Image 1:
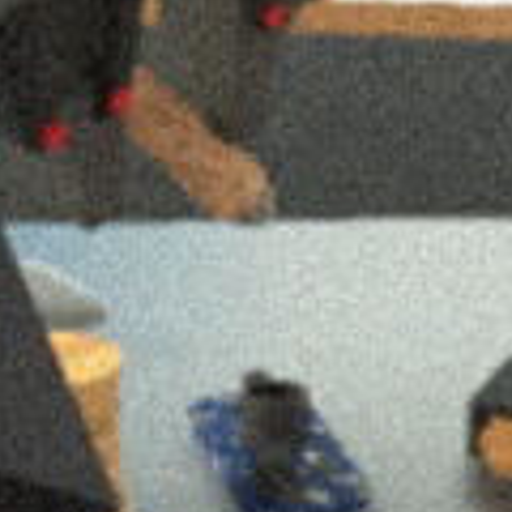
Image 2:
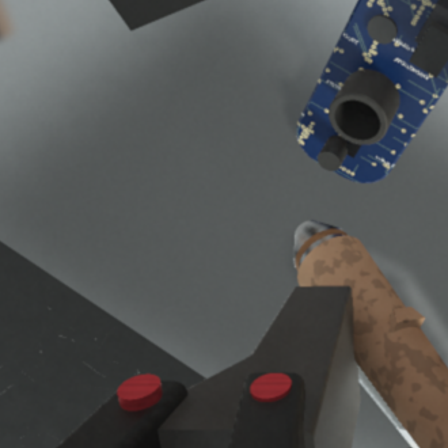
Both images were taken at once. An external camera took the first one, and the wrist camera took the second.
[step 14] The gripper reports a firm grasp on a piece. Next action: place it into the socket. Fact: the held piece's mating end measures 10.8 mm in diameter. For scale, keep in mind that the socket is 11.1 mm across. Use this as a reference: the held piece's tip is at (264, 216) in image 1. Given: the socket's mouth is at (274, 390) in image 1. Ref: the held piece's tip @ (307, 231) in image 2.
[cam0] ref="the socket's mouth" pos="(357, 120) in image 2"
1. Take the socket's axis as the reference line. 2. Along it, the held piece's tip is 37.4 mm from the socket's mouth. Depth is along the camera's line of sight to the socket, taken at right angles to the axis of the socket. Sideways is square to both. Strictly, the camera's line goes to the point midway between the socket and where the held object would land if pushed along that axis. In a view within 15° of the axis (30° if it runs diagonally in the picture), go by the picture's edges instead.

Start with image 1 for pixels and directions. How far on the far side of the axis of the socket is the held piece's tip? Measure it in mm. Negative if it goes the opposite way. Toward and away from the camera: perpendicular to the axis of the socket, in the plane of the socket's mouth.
-2.1
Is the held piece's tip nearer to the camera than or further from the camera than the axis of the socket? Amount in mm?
2.1 mm nearer
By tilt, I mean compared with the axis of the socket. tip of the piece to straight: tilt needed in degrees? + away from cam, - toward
-34°
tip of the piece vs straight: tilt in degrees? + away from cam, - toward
+34°
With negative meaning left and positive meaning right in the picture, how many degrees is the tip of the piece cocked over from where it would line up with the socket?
34°
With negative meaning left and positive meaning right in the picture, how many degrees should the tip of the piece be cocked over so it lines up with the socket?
-34°
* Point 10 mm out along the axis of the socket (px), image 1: (274, 344)
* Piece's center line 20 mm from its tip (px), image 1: (204, 162)
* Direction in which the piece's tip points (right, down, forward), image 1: [0.57, 0.39, 0.72]
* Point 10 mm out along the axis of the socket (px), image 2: (343, 145)
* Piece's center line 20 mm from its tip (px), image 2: (358, 303)
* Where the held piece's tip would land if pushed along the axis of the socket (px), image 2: (367, 120)
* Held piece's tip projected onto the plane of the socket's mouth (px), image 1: (267, 394)
